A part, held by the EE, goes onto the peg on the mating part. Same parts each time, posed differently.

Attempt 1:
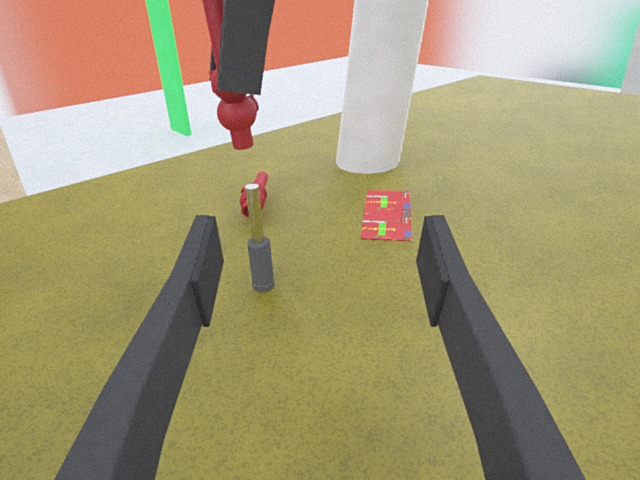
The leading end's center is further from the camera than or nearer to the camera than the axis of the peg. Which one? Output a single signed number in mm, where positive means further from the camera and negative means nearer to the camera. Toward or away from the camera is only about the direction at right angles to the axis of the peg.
-0.1
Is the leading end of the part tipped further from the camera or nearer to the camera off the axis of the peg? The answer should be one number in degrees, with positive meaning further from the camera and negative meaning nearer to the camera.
4
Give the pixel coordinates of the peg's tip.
(252, 186)
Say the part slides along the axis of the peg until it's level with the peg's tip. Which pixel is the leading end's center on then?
(248, 186)
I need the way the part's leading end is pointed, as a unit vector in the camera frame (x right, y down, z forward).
[0.10, 0.83, 0.55]

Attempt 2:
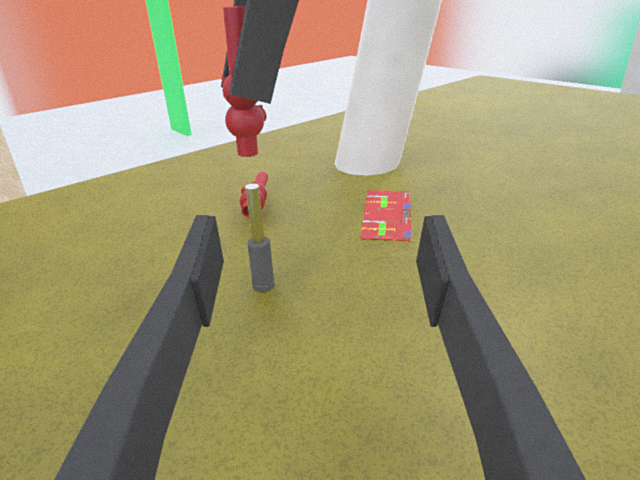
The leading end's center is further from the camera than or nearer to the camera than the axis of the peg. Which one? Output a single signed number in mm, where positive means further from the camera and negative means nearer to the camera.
0.2
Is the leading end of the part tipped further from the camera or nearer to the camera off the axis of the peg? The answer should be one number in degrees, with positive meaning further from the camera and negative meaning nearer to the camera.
0
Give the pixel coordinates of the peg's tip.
(252, 186)
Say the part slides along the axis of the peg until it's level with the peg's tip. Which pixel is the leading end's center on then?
(251, 186)
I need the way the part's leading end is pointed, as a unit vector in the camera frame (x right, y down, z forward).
[0.01, 0.88, 0.48]

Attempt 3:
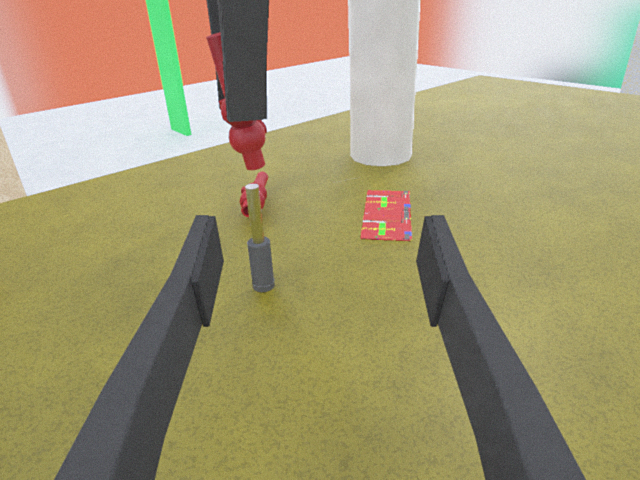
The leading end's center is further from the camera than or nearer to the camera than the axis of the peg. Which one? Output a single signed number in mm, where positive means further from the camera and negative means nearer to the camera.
10.7
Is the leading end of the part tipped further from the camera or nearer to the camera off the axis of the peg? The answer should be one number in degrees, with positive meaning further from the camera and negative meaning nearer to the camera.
2
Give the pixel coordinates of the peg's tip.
(252, 186)
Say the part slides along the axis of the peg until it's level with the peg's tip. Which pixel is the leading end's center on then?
(257, 179)
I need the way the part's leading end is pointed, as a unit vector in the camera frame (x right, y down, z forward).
[0.20, 0.82, 0.53]

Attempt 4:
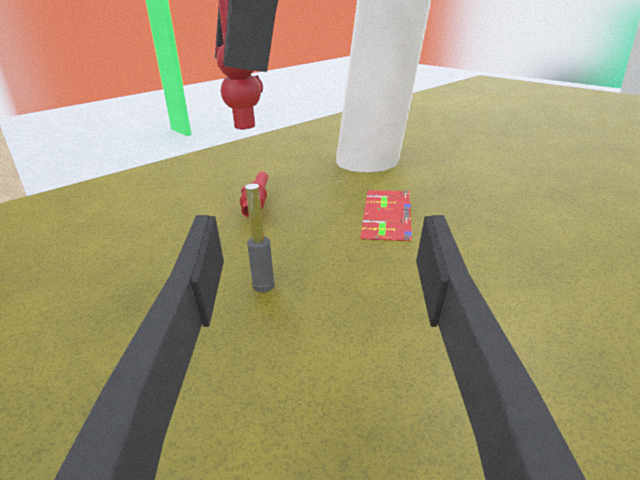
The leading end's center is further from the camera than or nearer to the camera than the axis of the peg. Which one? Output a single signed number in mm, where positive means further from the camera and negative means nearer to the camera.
0.0
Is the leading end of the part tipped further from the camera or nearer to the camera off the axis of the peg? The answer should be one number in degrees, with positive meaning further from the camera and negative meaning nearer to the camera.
0
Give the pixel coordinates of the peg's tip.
(252, 186)
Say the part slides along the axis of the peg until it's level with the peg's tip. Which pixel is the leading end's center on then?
(252, 186)
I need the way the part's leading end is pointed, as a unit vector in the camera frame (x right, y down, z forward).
[0.04, 0.87, 0.49]
